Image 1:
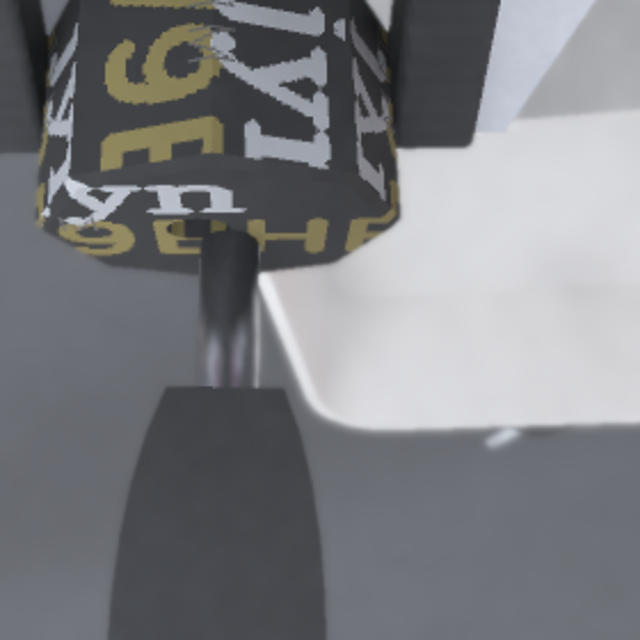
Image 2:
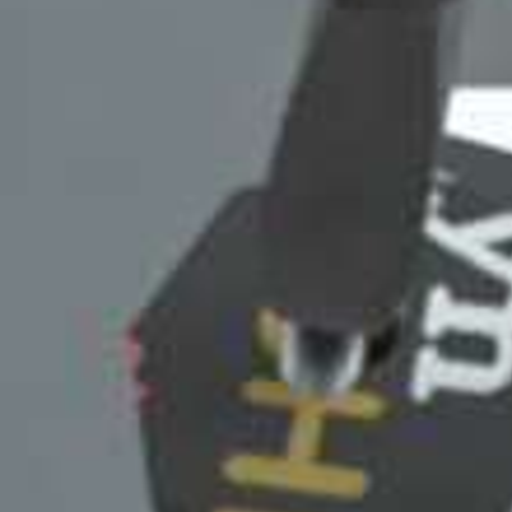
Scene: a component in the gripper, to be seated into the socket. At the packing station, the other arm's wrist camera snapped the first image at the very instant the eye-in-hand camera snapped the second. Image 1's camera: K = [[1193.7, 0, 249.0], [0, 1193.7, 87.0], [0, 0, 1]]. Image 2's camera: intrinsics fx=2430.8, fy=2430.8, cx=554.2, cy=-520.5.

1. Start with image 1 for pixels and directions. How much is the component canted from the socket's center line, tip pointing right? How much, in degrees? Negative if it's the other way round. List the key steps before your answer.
Tip at [230, 243]
20 mm back along its center line: [222, 505]
If it were straight, that would be at [230, 516]
The difference has a component of 8.6 px left
At about 14.44 px/mm, that's 8.6 / 14.44 = 0.6 mm
Its tail end leans asin(0.6 / 20) = 2° that way, so its tip points right
Answer: 2

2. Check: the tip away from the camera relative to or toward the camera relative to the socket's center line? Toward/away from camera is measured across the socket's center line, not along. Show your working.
Image 1: tip at [230, 243], socket at [198, 229]
Image 2: tip at [319, 360], socket at [361, 331]
Let g be the gap along the axis, d the offset away from image 1's camera, and s the offset to the right in image 1
s ≈ 2.5 mm
In image 1 it looks 1.1 mm out along the axis: 0.95 g + 0.31 d = 1.1
In image 2 it looks -2.8 mm across the axis (right is positive): -0.91 d - 0.41 s = -2.8
Solving: g = 0.5 mm, d = 2.0 mm
Answer: Away

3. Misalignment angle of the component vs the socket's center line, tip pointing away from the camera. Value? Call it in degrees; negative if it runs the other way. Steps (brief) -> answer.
If it were straight, the component would be seen about 72° from end-on
It's seen about 62° from end-on
Its tail end leans 72 - 62 = 10° toward the camera, so its tip points away from the camera
Answer: 10
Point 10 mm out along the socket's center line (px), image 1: [196, 360]
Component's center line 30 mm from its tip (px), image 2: [370, 99]
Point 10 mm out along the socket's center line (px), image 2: [345, 250]
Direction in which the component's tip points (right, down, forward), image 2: [-0.15, 0.70, 0.70]
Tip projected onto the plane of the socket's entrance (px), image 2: [320, 364]
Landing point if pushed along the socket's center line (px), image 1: [230, 236]

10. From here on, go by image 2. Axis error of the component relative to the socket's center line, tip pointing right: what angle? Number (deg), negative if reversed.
-10

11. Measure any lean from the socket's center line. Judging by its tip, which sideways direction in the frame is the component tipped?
Left

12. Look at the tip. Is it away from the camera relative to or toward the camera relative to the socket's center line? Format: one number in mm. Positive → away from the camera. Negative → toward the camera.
-1.4

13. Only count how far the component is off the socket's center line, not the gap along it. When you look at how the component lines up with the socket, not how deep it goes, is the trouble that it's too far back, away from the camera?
No
